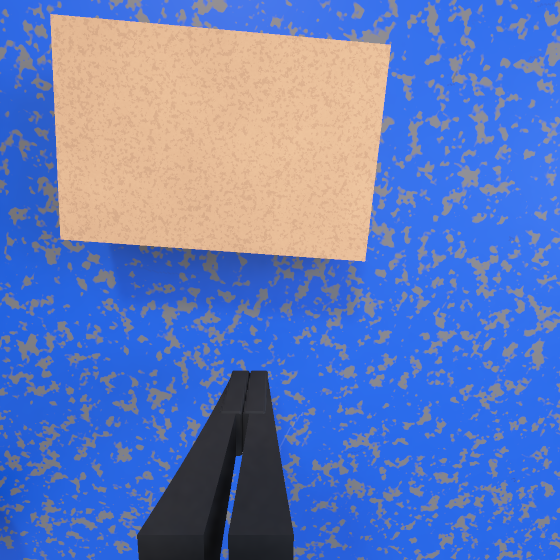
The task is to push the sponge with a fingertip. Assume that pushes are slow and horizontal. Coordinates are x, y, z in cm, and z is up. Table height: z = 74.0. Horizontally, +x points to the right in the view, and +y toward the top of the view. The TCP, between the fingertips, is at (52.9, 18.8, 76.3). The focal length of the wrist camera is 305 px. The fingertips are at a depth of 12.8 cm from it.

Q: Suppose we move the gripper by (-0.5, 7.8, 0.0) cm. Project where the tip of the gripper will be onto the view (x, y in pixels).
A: (232, 195)

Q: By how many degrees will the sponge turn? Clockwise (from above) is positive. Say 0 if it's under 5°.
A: 0

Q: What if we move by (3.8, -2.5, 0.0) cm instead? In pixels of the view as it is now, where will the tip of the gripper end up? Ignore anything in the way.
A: (339, 440)

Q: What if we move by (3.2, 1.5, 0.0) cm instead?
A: (328, 354)
